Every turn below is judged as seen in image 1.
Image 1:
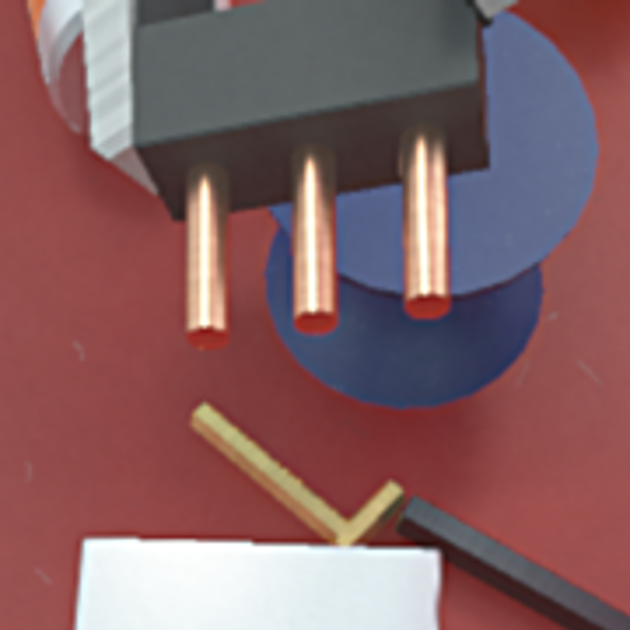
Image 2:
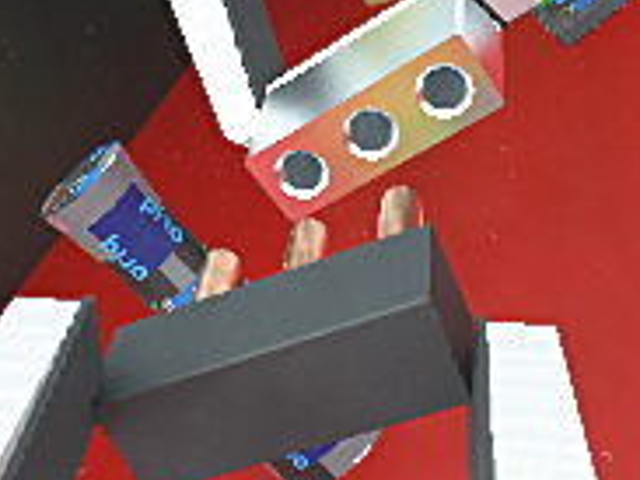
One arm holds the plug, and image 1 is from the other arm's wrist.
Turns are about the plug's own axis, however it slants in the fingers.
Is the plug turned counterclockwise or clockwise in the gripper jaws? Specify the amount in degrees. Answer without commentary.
24° clockwise

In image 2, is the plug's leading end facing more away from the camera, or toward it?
Away
